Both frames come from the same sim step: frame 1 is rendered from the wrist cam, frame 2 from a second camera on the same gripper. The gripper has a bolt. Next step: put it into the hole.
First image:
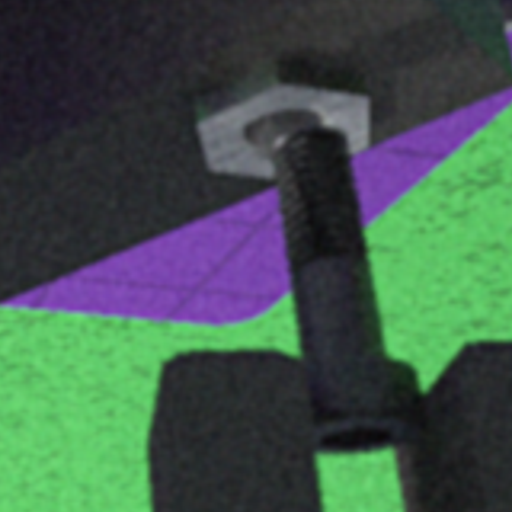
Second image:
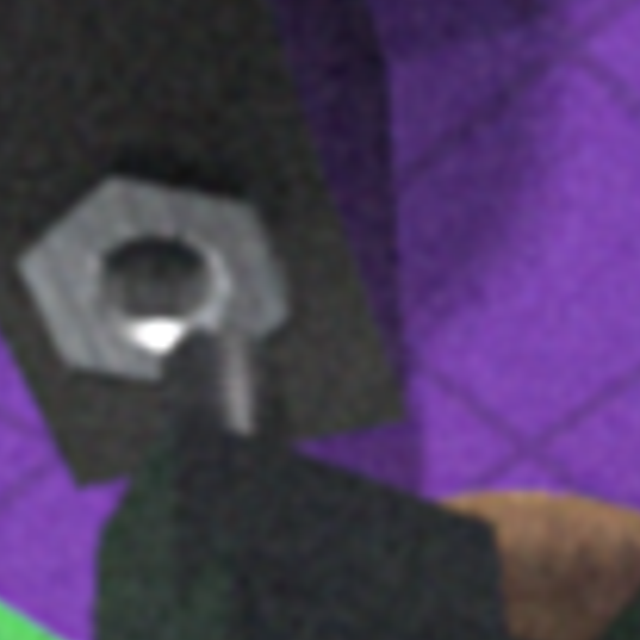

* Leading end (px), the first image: (309, 143)
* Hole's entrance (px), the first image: (285, 135)
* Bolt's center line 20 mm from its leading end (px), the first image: (339, 329)
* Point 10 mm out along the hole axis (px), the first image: (297, 219)
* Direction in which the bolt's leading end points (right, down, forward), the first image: [-0.03, -0.88, 0.47]
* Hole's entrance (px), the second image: (156, 287)
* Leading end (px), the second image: (213, 361)
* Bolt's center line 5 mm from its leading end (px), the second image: (213, 409)
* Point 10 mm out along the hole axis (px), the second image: (150, 380)
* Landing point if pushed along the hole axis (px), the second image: (214, 323)
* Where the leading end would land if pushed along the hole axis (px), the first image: (304, 108)
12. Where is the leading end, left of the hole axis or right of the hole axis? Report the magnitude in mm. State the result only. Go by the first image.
2.3 mm right
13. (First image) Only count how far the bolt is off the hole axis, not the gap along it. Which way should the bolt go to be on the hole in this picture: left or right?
left
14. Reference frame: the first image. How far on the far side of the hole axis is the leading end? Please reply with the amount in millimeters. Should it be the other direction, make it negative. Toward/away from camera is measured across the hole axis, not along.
-4.8
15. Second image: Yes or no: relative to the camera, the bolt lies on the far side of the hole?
Yes
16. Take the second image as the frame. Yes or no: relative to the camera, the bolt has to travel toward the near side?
Yes
